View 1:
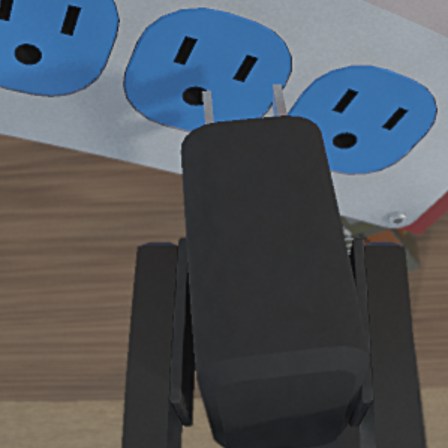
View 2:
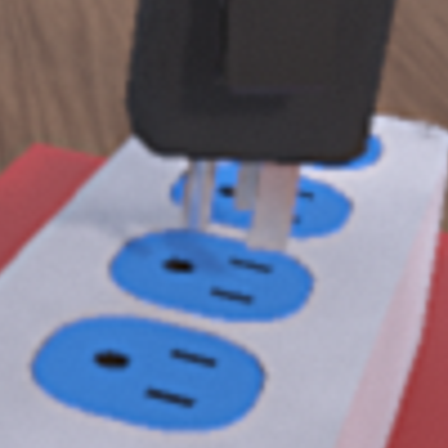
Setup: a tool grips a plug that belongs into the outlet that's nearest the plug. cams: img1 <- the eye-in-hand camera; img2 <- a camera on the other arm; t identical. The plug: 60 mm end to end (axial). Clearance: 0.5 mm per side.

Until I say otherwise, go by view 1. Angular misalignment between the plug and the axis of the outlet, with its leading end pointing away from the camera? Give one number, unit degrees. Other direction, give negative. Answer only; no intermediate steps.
0.7
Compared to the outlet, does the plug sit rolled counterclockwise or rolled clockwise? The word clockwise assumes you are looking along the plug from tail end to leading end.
counterclockwise
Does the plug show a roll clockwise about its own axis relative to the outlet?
no
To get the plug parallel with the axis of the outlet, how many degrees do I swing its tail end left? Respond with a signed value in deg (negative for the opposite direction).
5.0
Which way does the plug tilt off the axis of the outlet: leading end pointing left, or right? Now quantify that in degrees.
left, 5.0°
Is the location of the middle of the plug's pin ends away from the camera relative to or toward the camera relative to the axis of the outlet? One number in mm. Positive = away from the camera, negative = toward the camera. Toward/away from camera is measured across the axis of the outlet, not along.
-0.5
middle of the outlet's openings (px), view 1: (206, 77)
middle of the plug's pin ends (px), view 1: (243, 117)
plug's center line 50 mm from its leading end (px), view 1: (276, 359)
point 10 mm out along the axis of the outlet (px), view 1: (204, 112)
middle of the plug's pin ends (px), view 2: (228, 227)
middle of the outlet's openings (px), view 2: (212, 273)
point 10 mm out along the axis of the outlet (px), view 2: (219, 219)
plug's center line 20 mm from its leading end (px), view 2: (245, 117)
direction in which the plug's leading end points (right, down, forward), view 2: [-0.13, 0.93, 0.34]
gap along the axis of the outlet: 11.9 mm
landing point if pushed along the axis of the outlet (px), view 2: (219, 294)
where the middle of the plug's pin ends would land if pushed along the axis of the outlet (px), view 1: (242, 75)
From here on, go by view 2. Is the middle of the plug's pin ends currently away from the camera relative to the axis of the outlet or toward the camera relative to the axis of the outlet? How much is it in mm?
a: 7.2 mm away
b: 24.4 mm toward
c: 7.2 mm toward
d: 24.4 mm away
c
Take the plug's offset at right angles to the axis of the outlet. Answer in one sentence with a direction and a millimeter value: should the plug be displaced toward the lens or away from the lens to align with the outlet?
It should be displaced 7.2 mm away from the lens.
